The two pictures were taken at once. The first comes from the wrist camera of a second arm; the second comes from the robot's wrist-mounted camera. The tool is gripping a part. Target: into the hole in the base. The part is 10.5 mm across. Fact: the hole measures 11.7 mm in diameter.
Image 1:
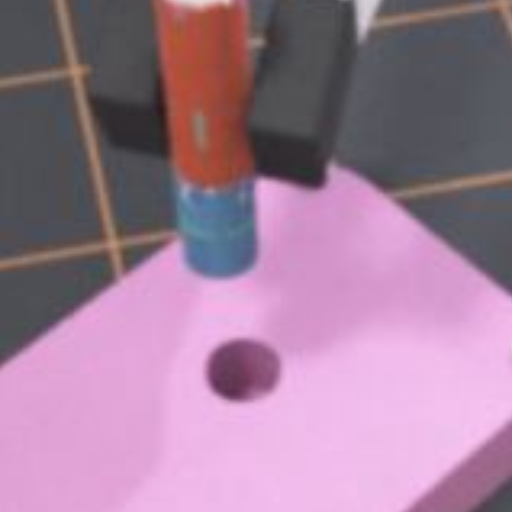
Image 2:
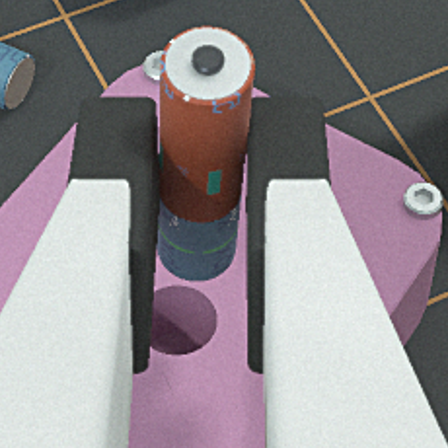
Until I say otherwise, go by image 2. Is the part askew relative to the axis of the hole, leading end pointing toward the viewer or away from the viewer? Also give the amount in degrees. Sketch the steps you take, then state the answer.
If it were straight, the part would be seen about 34° from end-on
It's seen about 28° from end-on
Its back end leans 34 - 28 = 6° toward the viewer, so its leading end points away from the viewer
Answer: 6° away
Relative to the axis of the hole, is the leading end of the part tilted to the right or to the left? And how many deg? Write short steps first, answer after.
Leading end at [196, 247]
30 mm back along its center line: [203, 129]
If it were straight, that would be at [196, 106]
The difference has a component of 7.0 px to the right
At about 8.45 px/mm, that's 7.0 / 8.45 = 0.8 mm
Its back end leans asin(0.8 / 30) = 2° that way, so its leading end points to the left
Answer: 2° left
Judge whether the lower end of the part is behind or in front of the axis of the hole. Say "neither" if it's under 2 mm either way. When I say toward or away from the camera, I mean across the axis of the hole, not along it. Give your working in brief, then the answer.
Image 2: leading end at [196, 247], hole at [176, 319]
Image 1: leading end at [220, 254], hole at [243, 370]
Let g be the gap along the axis, d the offset away from image 2's camera, and s the offset to the right in image 2
s ≈ 2.8 mm
In image 2 it looks 9.5 mm out along the axis: 0.52 g + 0.85 d - 0.01 s = 9.5
In image 1 it looks 15.9 mm out along the axis: 0.57 g - 0.79 d + 0.24 s = 15.9
Solving: g = 22.9 mm, d = -2.8 mm
Answer: in front
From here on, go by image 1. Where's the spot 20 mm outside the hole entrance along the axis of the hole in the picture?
[236, 287]
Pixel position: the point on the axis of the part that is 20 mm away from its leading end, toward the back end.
[212, 141]
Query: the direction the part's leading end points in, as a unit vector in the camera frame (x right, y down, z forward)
[-0.02, 0.56, 0.83]
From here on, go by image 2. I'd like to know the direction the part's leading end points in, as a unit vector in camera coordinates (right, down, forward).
[-0.05, 0.54, 0.84]
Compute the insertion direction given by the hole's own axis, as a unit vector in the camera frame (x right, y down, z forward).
[-0.02, 0.63, 0.78]
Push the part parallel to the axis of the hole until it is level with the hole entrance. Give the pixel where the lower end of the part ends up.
[196, 336]
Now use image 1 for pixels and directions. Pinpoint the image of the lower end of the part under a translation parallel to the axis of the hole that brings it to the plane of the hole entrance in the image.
[229, 351]
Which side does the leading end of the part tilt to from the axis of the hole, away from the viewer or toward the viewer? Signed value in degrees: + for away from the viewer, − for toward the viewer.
-7
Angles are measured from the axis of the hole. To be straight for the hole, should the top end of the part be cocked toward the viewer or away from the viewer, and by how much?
Toward the viewer, 7°
